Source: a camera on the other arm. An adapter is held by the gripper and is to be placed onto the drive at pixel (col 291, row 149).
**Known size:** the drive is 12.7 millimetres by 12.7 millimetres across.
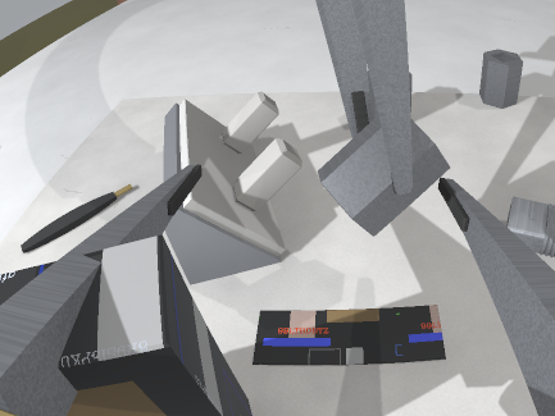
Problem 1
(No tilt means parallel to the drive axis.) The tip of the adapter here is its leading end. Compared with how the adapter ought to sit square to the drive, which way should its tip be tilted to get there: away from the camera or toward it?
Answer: Away from the camera
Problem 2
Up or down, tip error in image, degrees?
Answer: Up 2°
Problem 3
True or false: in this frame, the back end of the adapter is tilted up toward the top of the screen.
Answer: False
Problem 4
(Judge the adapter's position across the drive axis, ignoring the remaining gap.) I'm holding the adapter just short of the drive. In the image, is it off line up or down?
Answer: down
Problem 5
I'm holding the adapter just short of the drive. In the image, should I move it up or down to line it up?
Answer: up
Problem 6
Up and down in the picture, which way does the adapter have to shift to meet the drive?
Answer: Up
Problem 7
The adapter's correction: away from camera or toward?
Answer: Away from the camera.
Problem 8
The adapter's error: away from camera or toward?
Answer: Toward the camera.
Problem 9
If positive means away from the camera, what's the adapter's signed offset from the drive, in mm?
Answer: -43 mm
